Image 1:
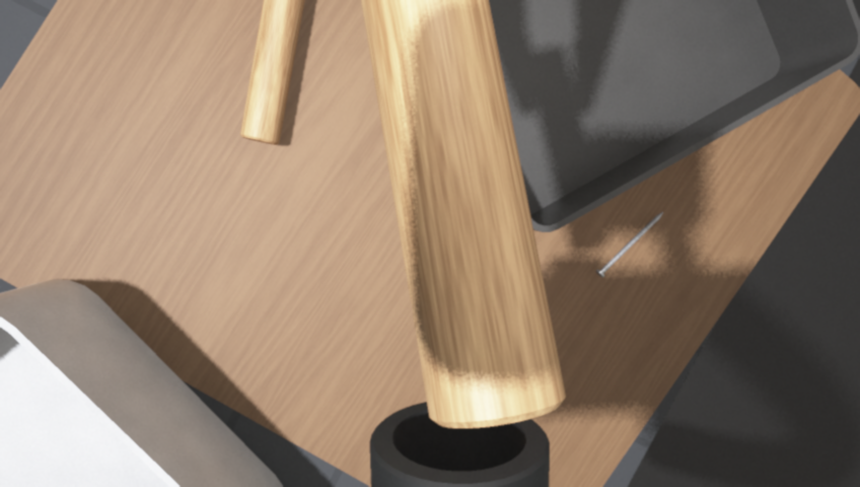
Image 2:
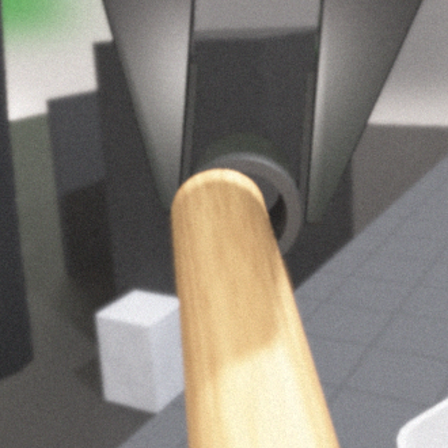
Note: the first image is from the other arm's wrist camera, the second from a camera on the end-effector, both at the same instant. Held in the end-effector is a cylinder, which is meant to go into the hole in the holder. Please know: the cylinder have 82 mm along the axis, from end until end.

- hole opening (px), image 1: (458, 434)
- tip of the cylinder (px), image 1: (498, 412)
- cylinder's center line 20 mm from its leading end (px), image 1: (466, 236)
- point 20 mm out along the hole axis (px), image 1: (457, 264)
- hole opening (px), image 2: (242, 216)
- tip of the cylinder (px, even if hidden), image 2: (217, 208)
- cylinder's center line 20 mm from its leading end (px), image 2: (230, 279)
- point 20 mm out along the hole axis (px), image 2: (241, 251)
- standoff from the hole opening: 3.6 mm
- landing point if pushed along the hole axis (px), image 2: (218, 203)
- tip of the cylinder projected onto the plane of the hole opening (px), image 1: (497, 442)
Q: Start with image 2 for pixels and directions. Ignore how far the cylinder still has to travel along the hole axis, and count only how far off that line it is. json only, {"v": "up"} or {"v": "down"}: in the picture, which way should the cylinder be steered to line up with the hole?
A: {"v": "down"}
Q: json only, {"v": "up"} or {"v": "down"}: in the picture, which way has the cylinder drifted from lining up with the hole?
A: {"v": "up"}
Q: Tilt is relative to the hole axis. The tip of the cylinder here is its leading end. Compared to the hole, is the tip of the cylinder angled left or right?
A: Left.
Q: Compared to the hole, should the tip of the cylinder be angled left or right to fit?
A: Right.
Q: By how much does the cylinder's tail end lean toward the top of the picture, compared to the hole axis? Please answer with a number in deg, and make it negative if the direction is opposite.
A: -16
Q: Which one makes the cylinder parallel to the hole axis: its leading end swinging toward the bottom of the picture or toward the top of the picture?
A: down
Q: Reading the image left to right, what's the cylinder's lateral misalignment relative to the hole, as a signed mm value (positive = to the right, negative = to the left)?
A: -4.1 mm
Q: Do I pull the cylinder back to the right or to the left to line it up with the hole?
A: right
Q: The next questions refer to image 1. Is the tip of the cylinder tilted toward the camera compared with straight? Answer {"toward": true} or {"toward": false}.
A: {"toward": true}
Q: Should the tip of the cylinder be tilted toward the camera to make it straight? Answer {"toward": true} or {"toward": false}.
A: {"toward": false}
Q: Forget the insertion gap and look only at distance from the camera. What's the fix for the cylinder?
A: Move it away from the camera.
